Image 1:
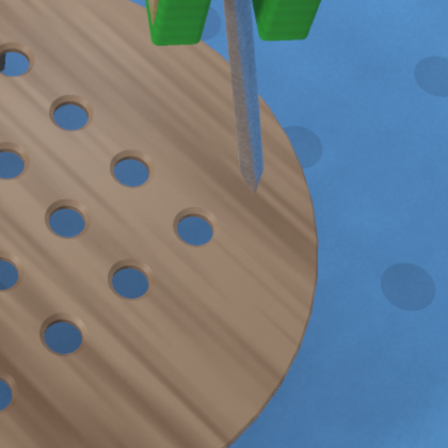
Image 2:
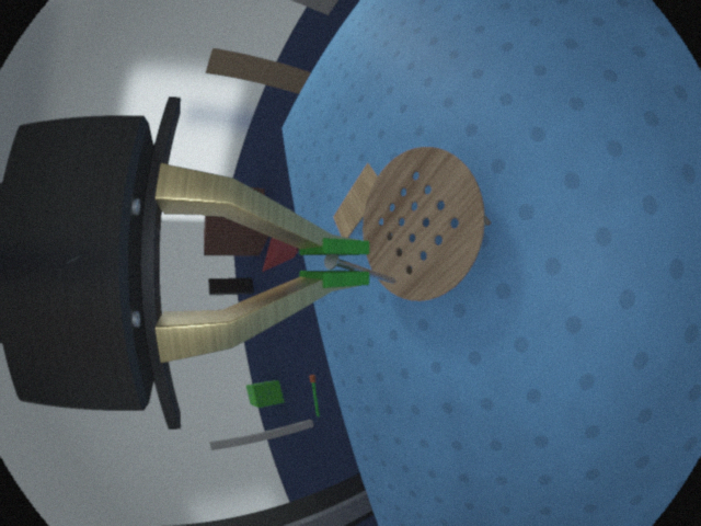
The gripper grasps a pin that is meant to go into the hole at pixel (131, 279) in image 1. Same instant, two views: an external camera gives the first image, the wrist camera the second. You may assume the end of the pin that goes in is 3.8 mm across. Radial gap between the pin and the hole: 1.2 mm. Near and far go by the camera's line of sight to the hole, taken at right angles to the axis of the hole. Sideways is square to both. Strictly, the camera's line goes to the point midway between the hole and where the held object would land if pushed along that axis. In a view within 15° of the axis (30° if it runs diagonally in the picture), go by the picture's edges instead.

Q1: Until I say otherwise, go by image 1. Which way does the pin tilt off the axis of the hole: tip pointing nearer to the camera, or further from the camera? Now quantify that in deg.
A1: 8° nearer
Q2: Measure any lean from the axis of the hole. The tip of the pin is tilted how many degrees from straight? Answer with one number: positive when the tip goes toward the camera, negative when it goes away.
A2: +8°
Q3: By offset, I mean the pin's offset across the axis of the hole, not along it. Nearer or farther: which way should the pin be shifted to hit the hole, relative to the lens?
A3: Nearer
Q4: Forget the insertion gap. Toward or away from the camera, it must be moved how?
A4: Toward the camera
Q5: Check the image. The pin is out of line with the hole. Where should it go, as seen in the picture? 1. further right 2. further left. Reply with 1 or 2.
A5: 2
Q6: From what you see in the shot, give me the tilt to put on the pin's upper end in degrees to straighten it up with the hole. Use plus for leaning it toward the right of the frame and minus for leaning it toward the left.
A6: 17°
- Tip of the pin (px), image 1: [253, 192]
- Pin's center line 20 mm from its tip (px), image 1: [245, 101]
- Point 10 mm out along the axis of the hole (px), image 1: [139, 250]
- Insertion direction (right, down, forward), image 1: [0.00, 0.45, 0.89]
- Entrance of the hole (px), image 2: [398, 252]
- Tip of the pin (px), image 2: [396, 281]
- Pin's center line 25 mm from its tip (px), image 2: [375, 275]
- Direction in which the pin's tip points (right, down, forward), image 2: [0.62, 0.22, 0.75]
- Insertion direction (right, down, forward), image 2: [0.81, 0.00, 0.58]
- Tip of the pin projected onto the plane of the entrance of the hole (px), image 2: [407, 281]
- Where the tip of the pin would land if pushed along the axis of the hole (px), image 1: [240, 227]
